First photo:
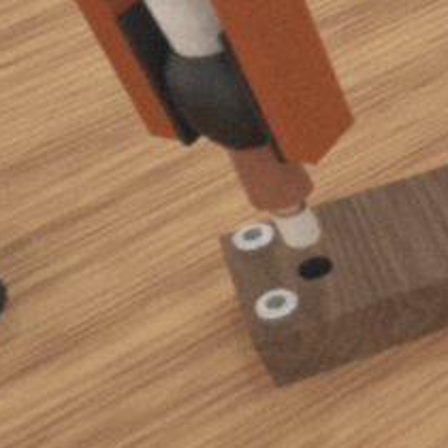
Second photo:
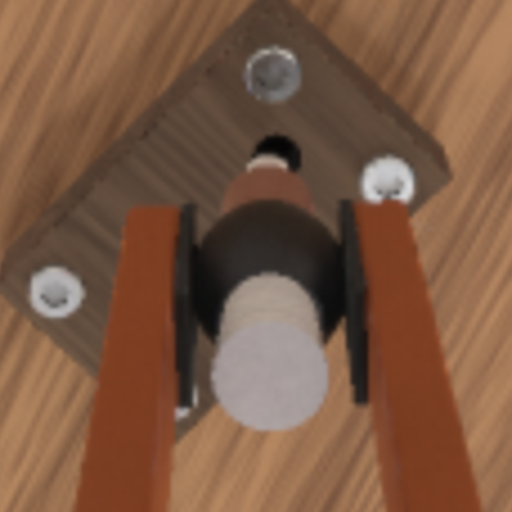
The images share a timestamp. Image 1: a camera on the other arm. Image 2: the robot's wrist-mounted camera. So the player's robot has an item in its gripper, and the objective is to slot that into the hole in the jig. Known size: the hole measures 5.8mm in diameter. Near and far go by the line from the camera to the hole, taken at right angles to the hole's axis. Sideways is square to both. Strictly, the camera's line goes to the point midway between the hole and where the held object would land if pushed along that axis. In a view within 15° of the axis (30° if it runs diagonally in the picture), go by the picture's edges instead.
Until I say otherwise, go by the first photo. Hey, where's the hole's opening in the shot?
[315, 267]

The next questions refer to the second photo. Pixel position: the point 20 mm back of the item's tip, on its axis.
[268, 245]

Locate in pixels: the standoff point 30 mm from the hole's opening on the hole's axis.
[281, 259]

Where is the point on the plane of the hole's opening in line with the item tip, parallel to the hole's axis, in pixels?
[267, 155]

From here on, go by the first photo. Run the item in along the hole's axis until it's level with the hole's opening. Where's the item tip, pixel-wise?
[319, 270]

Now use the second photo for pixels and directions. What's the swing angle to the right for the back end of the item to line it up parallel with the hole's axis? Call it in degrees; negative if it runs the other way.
0

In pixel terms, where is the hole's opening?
[276, 158]

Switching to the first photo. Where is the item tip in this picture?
[303, 236]

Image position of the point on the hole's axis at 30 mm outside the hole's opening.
[243, 121]

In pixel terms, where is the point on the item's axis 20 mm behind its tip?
[254, 138]

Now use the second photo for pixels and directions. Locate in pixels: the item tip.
[267, 178]

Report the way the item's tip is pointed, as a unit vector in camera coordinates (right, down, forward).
[0.04, -0.21, 0.98]

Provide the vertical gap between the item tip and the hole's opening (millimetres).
7.6

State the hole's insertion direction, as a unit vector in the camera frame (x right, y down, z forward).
[0.03, -0.21, 0.98]

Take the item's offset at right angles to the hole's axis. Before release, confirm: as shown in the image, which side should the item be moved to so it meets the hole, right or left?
Right

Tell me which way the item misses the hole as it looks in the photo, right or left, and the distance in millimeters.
Left, 1.1 millimeters

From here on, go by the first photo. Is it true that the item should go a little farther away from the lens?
Yes

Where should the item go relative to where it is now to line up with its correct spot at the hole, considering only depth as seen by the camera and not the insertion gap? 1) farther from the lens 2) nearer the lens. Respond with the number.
1
